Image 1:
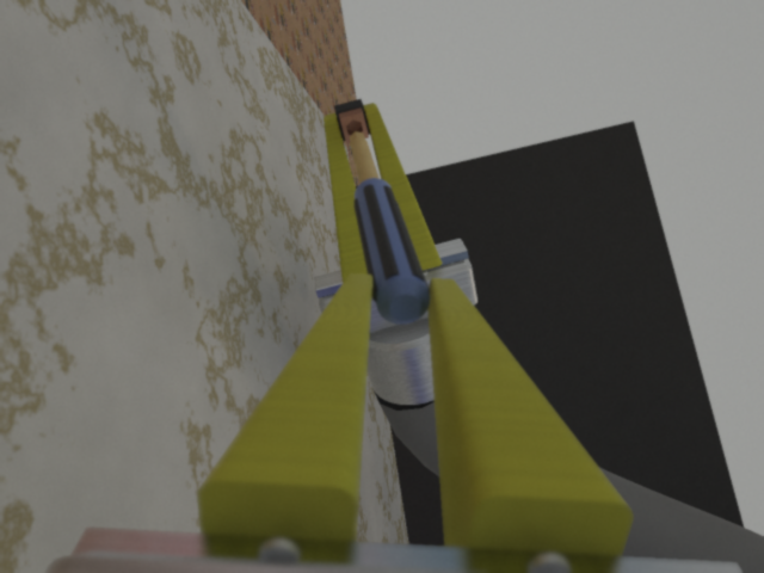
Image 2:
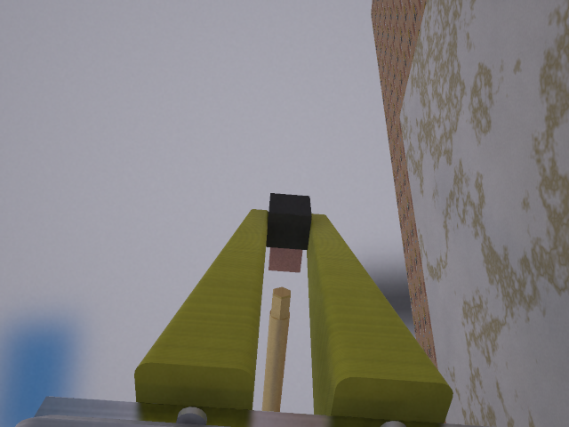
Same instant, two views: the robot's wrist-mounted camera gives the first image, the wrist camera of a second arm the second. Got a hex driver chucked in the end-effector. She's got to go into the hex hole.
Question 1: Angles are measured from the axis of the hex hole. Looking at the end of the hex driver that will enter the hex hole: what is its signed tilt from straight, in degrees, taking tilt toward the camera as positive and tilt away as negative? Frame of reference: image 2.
-2°
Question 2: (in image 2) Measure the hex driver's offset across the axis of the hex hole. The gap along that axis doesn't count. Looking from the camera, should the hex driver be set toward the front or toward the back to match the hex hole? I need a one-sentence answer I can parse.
It should be set toward the back.
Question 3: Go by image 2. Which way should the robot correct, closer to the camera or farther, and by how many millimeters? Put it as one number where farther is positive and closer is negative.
+2.0 mm
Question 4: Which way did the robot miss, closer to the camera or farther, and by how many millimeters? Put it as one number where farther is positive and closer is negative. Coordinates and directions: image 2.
-2.0 mm
